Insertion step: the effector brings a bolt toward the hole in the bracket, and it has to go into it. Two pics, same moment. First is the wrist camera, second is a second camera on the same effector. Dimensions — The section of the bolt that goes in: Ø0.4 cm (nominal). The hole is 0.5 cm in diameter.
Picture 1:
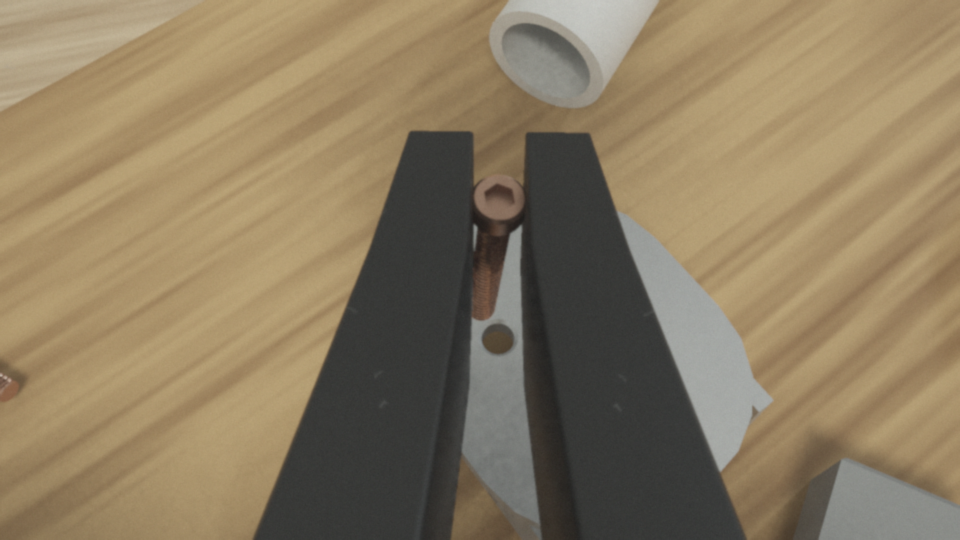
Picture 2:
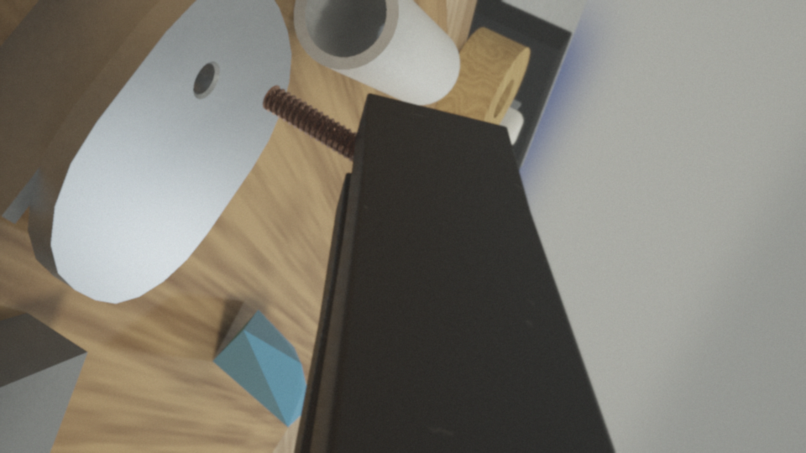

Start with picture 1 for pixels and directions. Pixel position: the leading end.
[480, 308]

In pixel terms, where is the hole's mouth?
[498, 337]

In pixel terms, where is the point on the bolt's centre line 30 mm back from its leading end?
[498, 203]

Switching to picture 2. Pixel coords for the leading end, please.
[270, 96]

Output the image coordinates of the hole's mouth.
[206, 80]

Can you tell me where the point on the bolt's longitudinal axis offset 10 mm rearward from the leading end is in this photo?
[328, 131]

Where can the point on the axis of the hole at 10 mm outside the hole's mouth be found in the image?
[263, 110]

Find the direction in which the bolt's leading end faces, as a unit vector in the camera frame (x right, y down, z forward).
[-0.84, -0.52, 0.18]

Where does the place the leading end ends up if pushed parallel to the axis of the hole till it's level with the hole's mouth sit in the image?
[209, 64]

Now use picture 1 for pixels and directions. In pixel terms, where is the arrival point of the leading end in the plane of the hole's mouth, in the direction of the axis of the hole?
[481, 336]

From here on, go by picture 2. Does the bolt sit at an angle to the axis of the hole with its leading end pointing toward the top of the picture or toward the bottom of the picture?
Up

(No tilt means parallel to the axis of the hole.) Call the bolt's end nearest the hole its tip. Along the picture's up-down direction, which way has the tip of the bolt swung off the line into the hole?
Upward

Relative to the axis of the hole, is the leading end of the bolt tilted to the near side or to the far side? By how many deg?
Near side, 2 degrees

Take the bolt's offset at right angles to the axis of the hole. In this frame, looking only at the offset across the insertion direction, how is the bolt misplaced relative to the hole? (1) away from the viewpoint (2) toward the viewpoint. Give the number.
2

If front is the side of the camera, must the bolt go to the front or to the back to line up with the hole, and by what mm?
To the back, 1.4 mm.

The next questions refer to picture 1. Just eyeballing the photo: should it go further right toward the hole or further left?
It should go further right.

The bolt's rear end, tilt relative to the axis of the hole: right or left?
Right

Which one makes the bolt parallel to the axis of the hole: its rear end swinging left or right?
Left
